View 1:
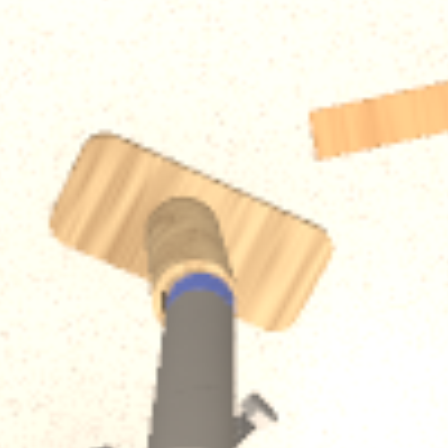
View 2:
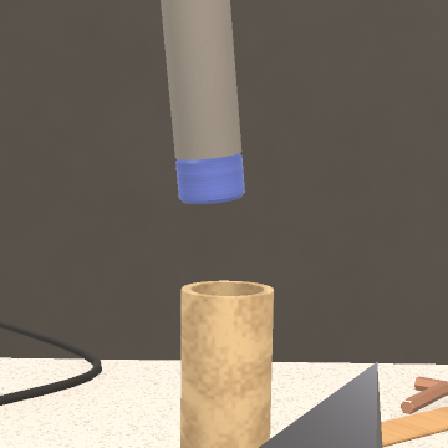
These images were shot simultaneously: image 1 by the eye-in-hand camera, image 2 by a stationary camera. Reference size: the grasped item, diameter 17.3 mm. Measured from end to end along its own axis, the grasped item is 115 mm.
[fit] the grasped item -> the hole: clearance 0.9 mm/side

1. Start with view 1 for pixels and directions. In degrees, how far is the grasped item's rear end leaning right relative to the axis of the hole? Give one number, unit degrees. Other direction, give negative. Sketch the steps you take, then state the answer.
Leading end at x=201, y=303
50 mm back along its center line: x=195, y=395
If it were straight, that would be at x=219, y=395
The difference has a component of 24.2 px left
At about 4.69 px/mm, that's 24.2 / 4.69 = 5.2 mm
Its rear end leans asin(5.2 / 50) = 6° that way, so its leading end points right
Answer: -6

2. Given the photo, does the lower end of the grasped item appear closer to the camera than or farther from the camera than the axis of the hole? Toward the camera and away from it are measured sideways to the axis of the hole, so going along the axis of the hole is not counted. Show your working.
View 1: leading end at x=201, y=303, hole at x=195, y=300
View 2: leading end at x=212, y=198, hole at x=227, y=289
Let g be the gap along the axis, d the offset away from view 1's camera, and s the offset to the right in view 1
s ≈ 1.4 mm
In view 1 it looks 0.9 mm out along the axis: 0.4 g + 0.92 d = 0.9
In view 2 it looks 23.5 mm out along the axis: 0.98 g - 0.15 d + 0.11 s = 23.5
Solving: g = 22.5 mm, d = -8.8 mm
Answer: Closer

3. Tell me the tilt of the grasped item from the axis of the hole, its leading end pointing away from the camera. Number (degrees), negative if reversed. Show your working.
Leading end at x=201, y=303
50 mm back along its center line: x=195, y=395
If it were straight, that would be at x=219, y=395
The difference has a component of 4.3 px closer to the camera
At about 4.1 px/mm, that's 4.3 / 4.1 = 1.0 mm
Its rear end leans asin(1.0 / 50) = 1° that way, so its leading end points farther from the camera
Answer: 1
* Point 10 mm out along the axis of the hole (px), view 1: x=198, y=315
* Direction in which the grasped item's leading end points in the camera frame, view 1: [0.04, -0.29, 0.95]
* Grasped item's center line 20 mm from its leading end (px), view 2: x=205, y=121
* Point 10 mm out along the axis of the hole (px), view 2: x=228, y=250
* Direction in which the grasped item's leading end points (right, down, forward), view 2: [0.10, 0.96, 0.26]
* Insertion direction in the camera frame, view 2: [0.00, 0.97, 0.23]
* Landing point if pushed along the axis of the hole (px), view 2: x=211, y=283
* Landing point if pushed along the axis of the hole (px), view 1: x=194, y=270
